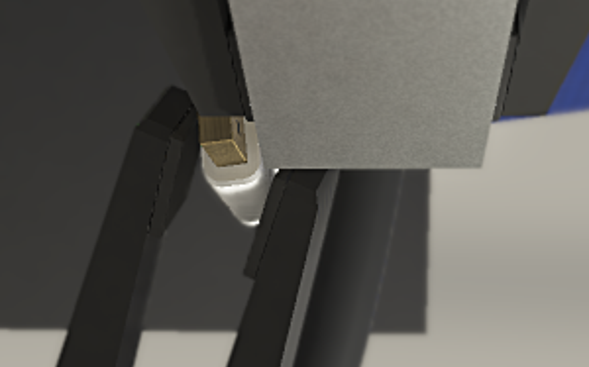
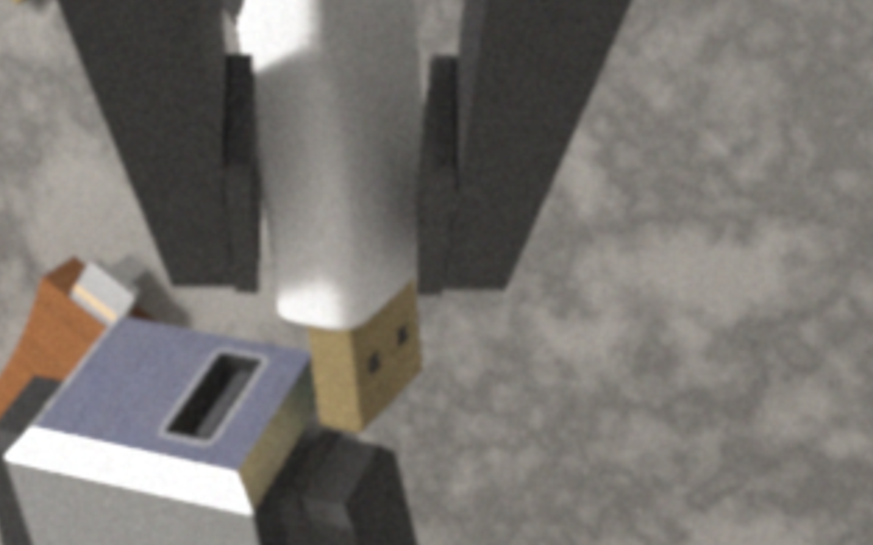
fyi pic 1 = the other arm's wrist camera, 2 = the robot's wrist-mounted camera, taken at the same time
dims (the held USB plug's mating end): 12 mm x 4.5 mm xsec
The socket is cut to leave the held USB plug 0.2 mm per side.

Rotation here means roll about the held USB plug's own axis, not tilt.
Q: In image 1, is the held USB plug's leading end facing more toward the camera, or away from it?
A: toward
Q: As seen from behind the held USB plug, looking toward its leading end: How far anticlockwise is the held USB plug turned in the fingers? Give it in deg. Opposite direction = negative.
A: -30.5
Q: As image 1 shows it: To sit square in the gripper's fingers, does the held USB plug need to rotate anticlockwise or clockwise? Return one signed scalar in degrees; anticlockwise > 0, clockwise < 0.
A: -30.5
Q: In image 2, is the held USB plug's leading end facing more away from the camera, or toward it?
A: away
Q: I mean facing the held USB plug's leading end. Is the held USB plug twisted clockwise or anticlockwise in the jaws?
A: anticlockwise
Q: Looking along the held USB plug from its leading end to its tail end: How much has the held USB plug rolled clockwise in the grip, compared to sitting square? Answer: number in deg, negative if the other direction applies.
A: -30.5
